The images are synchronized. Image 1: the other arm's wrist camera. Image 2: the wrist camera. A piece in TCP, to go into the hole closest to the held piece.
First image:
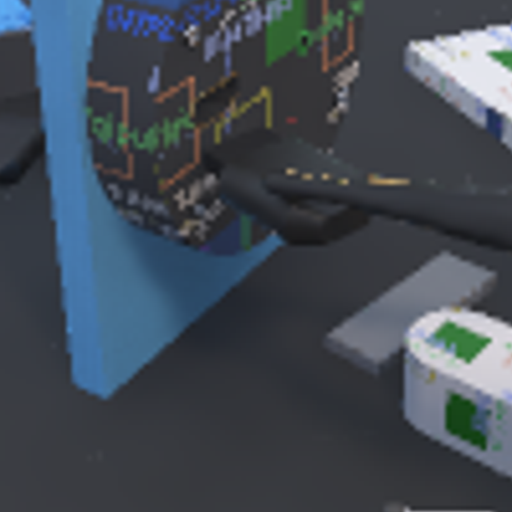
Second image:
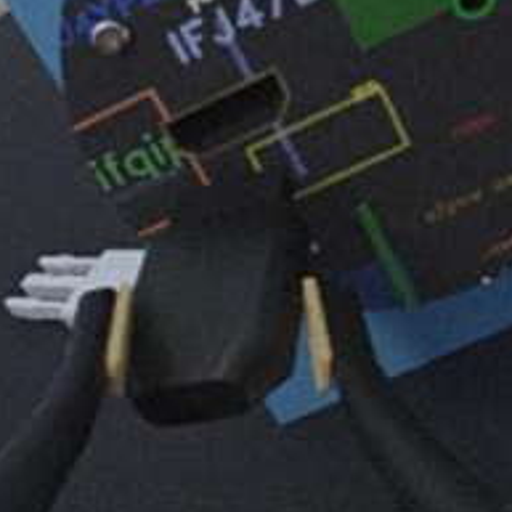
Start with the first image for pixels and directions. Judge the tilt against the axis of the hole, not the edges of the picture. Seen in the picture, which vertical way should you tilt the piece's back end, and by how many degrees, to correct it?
Up, 11.1°
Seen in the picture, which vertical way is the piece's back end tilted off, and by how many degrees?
Down, 11.1°
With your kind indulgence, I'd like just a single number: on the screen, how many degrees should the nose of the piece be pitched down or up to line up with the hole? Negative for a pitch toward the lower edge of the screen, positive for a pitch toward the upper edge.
-11.1°
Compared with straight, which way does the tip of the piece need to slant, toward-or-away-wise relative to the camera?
Toward the camera
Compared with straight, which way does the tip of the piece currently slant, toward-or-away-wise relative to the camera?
Away from the camera
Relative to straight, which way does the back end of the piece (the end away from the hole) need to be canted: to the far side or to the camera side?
Far side
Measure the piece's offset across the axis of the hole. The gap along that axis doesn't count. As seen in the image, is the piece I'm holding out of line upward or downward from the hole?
downward
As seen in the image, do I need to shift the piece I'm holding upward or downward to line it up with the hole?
upward
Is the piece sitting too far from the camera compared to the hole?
Yes
